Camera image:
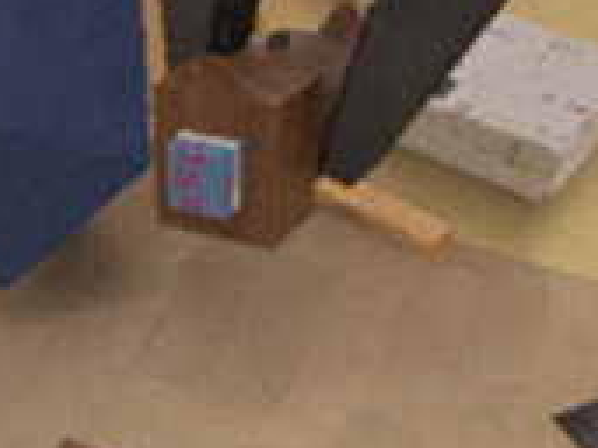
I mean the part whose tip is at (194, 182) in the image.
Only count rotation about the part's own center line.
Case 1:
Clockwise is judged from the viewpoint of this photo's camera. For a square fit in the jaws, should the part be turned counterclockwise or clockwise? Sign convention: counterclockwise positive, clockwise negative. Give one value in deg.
-15.9

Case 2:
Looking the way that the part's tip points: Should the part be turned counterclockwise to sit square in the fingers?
yes

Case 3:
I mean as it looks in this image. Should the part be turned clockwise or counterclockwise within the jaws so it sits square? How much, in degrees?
15.9° clockwise

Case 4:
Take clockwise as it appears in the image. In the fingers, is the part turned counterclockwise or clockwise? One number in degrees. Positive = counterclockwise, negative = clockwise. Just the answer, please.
15.9
